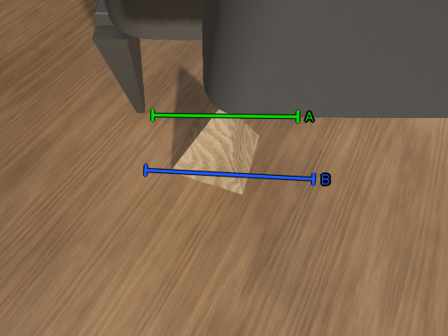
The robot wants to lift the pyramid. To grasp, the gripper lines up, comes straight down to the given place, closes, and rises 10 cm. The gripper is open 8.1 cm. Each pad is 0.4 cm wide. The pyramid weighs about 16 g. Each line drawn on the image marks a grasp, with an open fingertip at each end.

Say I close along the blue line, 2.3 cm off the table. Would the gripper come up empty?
Yes.
